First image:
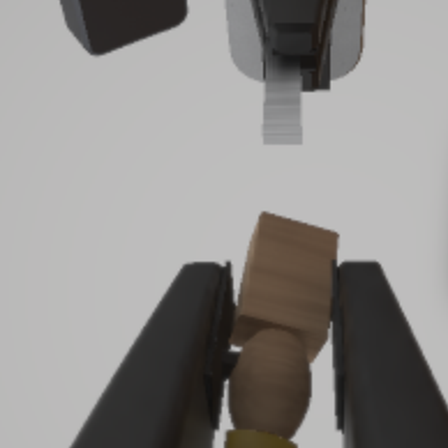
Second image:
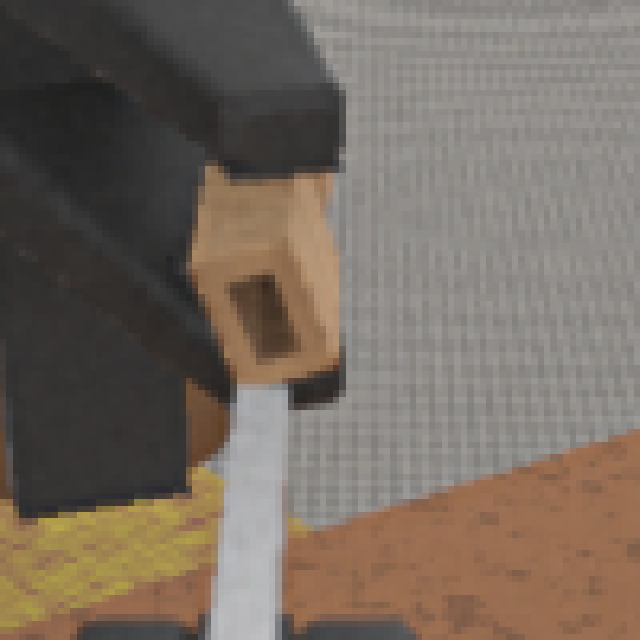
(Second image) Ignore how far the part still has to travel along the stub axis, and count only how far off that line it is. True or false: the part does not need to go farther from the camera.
True

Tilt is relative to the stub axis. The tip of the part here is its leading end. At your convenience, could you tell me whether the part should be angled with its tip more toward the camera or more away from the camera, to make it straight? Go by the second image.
Toward

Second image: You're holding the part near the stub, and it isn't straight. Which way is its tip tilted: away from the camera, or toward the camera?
away

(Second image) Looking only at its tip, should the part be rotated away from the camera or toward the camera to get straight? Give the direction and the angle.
Toward the camera, 7.3°
